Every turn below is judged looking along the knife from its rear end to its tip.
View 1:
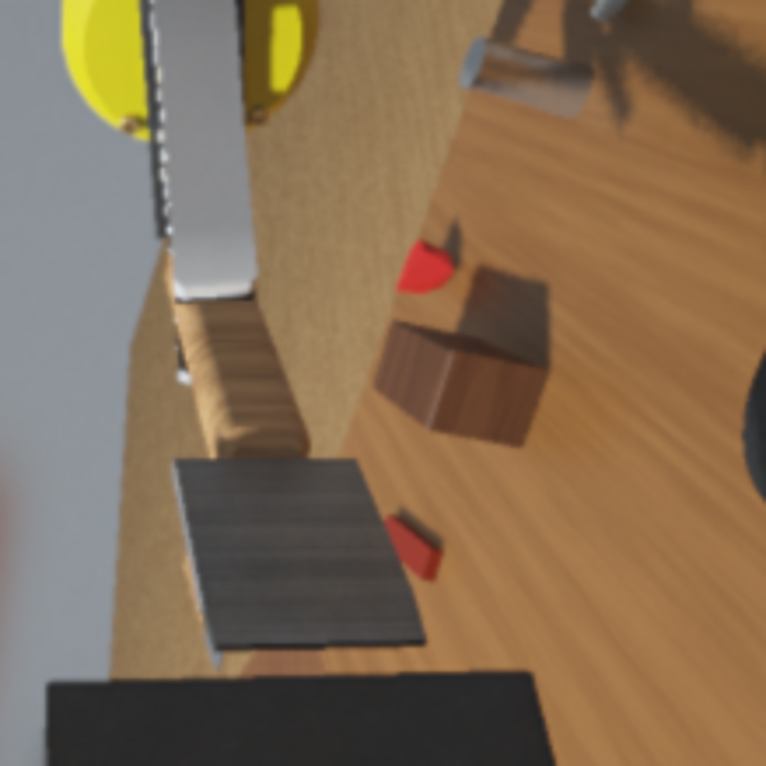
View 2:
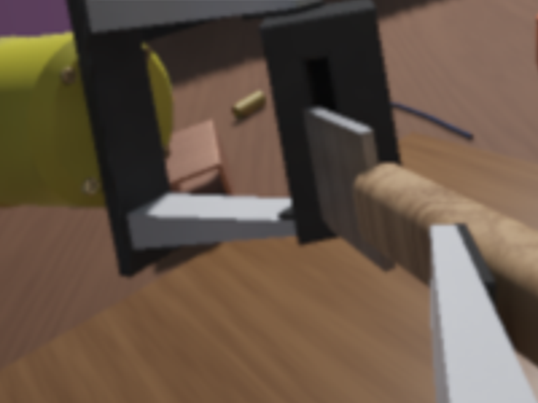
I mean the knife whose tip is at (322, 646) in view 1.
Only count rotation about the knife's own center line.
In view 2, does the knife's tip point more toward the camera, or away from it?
away

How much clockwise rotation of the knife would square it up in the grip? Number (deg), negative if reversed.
10

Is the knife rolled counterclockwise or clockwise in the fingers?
counterclockwise
